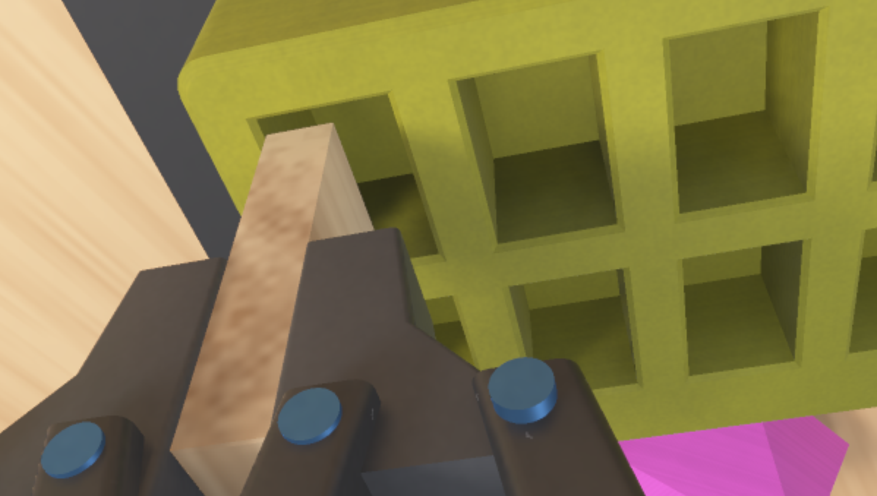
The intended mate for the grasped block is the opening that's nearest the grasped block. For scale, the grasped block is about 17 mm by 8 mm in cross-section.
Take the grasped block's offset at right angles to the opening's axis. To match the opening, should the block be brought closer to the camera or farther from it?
Farther
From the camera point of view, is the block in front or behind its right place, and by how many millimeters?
In front, 1 mm
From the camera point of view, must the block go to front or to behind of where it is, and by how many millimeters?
To behind, 1 mm
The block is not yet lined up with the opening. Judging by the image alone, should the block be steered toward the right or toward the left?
Toward the right
